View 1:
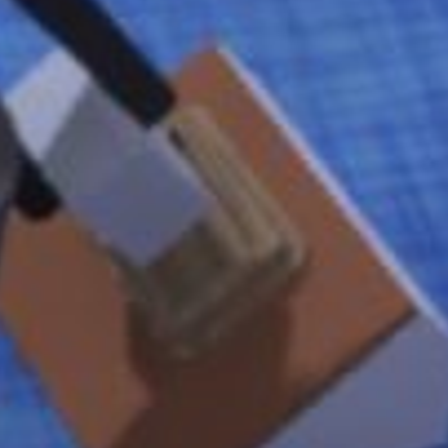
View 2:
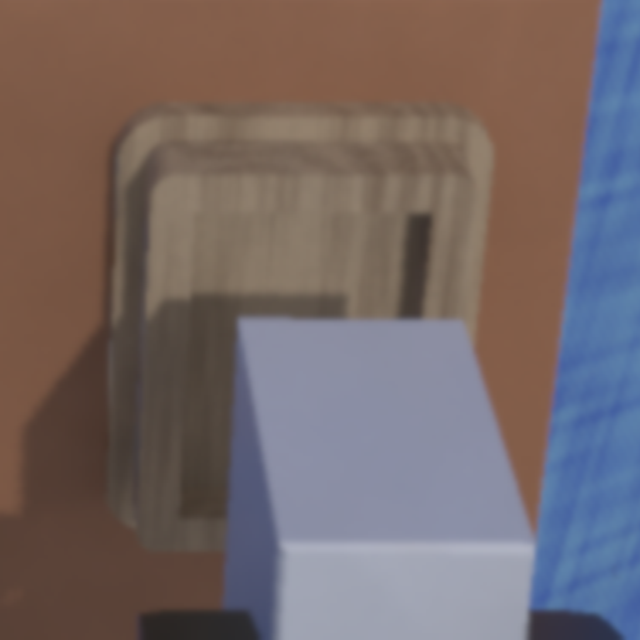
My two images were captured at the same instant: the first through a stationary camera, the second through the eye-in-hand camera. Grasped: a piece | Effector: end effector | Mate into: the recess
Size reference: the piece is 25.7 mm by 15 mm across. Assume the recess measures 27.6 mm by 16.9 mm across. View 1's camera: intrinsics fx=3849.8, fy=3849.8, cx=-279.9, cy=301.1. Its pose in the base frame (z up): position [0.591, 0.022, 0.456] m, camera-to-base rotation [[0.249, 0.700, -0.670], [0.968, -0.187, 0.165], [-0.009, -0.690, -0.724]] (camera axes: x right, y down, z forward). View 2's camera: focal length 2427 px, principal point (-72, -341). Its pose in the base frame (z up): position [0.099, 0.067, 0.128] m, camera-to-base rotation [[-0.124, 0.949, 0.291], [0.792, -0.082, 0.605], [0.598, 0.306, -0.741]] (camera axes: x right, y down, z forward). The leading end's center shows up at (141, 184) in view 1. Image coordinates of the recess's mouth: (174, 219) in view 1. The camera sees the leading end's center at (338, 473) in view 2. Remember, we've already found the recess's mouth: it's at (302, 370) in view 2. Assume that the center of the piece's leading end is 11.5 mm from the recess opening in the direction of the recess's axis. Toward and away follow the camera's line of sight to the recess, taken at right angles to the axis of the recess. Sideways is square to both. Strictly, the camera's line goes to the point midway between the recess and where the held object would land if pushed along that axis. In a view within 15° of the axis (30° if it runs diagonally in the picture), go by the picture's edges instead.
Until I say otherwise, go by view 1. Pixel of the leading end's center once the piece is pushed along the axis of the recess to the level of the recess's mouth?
(176, 213)
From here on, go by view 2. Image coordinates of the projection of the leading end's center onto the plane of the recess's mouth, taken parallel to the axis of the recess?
(314, 364)
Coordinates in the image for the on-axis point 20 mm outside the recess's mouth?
(344, 569)
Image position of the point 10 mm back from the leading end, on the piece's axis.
(361, 575)
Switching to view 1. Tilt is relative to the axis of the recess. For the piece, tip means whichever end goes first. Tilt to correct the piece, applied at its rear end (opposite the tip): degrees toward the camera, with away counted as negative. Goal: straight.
2°
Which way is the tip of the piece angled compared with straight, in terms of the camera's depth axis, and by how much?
Toward the camera, 2°
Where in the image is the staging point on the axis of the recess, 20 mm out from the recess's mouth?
(112, 168)
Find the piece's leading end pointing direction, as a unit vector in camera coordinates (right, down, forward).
[0.58, 0.39, 0.72]
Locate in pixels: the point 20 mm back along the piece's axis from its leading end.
(75, 129)
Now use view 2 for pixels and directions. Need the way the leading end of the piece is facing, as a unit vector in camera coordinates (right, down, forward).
[0.01, -0.35, 0.94]
